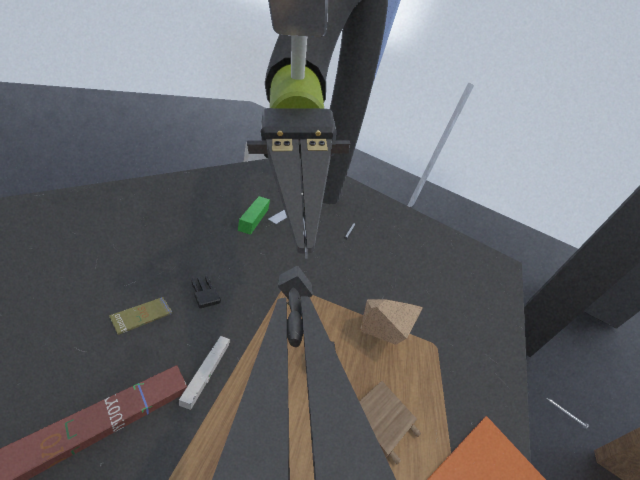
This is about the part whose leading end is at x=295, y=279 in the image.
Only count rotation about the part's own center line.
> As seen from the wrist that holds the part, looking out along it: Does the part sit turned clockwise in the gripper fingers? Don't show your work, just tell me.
no
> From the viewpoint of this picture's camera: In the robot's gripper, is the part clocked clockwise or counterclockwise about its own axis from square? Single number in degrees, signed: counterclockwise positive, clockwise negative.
+30
